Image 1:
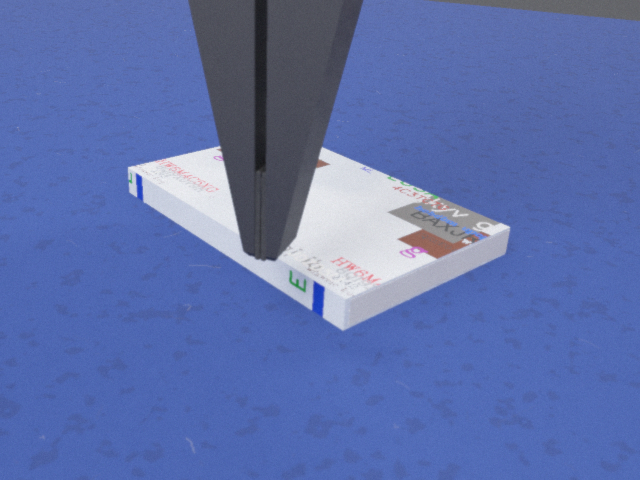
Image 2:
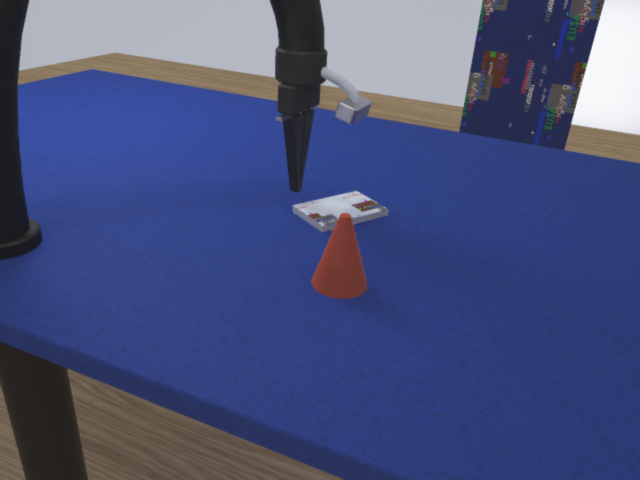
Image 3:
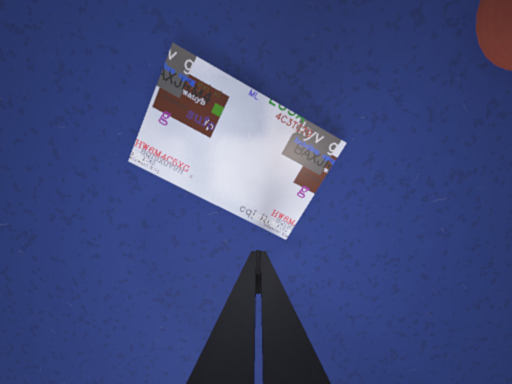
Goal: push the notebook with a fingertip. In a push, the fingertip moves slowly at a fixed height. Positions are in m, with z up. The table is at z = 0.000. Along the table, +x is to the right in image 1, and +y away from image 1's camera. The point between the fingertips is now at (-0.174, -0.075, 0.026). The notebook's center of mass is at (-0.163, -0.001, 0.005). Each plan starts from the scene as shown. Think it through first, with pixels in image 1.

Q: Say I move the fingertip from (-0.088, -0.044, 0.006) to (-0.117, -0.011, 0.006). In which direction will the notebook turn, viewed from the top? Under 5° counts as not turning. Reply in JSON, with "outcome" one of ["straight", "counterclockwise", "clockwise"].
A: Center of mass: (307, 208)
Path: (531, 269) to (432, 224)
Looking along the push, its line passes 0.028 m right of the center of mass.
Pushing on the right turns it counterclockwise.
Answer: {"outcome": "counterclockwise"}

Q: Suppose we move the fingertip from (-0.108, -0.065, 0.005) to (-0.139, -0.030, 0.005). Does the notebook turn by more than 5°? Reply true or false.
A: Center of mass: (307, 208)
Path: (484, 303) to (376, 247)
Looking along the push, its line passes 0.001 m left of the center of mass.
That leaves almost no lever to turn it.
Answer: false

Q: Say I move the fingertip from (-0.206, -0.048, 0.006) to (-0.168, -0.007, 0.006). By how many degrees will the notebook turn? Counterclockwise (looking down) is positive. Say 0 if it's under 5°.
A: Center of mass: (307, 208)
Path: (174, 260) to (294, 212)
The line of the push goes through the center of mass.
That leaves almost no lever to turn it.
Answer: 0

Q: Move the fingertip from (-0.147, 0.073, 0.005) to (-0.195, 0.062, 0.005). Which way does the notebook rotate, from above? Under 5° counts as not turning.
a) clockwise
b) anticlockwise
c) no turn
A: Center of mass: (307, 208)
Path: (344, 146) to (240, 149)
Looking along the push, its line passes 0.069 m right of the center of mass.
Pushing on the right turns it counterclockwise.
Answer: b
